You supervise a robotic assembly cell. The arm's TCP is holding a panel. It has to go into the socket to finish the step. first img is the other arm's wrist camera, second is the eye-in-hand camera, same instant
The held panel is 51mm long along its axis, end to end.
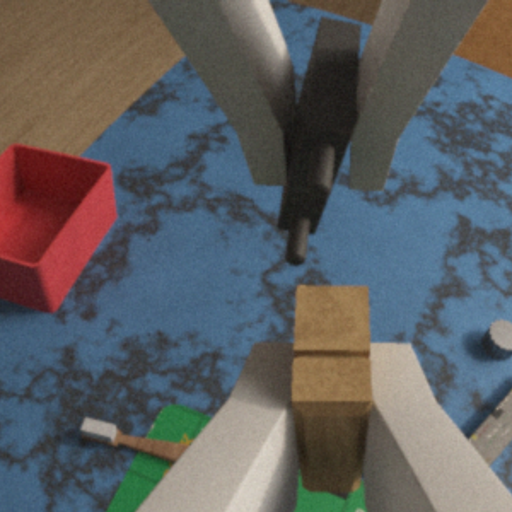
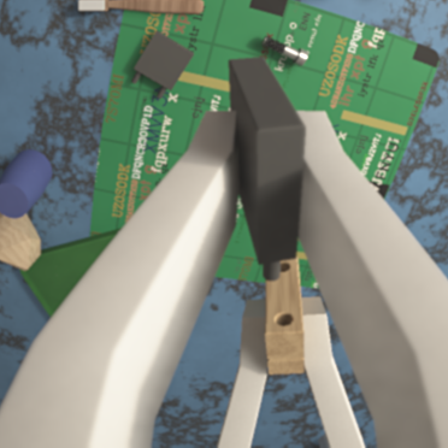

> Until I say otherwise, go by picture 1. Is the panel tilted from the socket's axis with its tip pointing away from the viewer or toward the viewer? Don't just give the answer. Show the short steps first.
Tip at [305, 230]
50 mm back along its center line: [323, 77]
If it were straight, that would be at [312, 100]
The difference has a component of 24.3 px toward the viewer
At about 3.05 px/mm, that's 24.3 / 3.05 = 8.0 mm
Its rear end leans asin(8.0 / 50) = 9° that way, so its tip points away from the viewer
So: Away
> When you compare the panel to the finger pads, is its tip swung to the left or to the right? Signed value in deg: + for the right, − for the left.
0
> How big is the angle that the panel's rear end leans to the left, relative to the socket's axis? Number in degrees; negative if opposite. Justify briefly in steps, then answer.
Tip at [305, 230]
50 mm back along its center line: [323, 77]
If it were straight, that would be at [312, 100]
The difference has a component of 11.2 px to the right
At about 3.81 px/mm, that's 11.2 / 3.81 = 2.9 mm
Its rear end leans asin(2.9 / 50) = 3° that way, so its tip points to the left
So: -3
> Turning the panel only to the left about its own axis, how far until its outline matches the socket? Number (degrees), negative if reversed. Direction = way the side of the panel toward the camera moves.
13
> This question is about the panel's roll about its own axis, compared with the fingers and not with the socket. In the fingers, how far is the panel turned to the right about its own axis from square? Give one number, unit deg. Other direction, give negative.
13
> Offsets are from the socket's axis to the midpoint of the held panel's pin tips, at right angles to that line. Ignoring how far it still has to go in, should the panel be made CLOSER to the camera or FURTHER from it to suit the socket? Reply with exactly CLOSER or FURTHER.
FURTHER
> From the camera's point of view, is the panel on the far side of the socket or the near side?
The near side
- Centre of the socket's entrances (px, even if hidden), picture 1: [332, 345]
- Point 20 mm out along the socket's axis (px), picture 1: [332, 267]
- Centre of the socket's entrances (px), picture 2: [283, 291]
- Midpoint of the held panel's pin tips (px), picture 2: [261, 242]
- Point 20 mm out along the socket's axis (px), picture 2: [280, 245]
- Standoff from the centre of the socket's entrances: 25.6 mm
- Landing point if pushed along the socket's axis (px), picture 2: [266, 303]
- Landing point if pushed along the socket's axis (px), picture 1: [301, 329]
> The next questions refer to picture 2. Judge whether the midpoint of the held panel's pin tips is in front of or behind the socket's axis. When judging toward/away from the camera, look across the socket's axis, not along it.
In front
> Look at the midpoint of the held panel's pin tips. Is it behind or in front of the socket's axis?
In front
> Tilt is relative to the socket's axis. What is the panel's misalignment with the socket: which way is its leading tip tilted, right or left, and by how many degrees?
Left, 3 degrees
